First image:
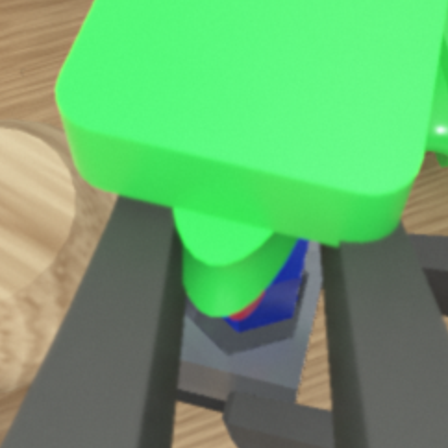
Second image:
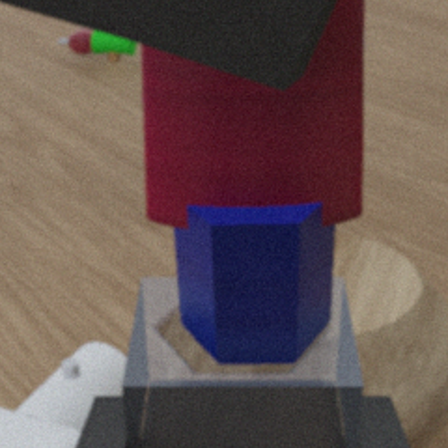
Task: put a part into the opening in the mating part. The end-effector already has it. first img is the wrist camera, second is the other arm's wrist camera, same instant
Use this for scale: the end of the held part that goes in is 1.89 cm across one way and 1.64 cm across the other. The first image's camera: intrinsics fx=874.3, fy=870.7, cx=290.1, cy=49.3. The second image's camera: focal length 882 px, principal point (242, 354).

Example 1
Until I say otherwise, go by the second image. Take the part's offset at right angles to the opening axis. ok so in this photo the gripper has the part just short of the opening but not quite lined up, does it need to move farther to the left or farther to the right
farther to the left
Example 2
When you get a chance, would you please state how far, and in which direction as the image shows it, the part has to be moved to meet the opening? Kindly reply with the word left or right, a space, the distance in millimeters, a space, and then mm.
left 1.7 mm
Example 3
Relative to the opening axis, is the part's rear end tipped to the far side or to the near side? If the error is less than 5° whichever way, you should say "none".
none
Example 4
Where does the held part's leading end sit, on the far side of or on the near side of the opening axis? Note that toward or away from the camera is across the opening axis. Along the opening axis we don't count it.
near side
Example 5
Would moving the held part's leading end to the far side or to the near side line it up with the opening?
far side
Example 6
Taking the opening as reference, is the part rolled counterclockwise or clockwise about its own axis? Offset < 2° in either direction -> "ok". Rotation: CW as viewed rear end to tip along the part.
ok
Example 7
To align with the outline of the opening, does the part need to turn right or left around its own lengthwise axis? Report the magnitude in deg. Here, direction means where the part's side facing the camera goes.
0°
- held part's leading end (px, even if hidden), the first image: (252, 282)
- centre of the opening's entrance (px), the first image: (245, 290)
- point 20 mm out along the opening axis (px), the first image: (246, 240)
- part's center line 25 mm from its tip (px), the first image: (256, 219)
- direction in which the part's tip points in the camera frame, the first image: [-0.06, 0.59, 0.80]
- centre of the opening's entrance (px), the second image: (242, 326)
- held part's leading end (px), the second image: (255, 327)
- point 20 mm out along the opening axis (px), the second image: (242, 179)
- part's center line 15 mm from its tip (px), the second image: (254, 220)
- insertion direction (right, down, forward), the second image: [0.00, 0.82, 0.58]
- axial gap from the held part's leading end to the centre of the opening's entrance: 0.4 mm
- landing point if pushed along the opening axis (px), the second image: (255, 329)
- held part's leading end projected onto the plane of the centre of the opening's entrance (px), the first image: (252, 283)
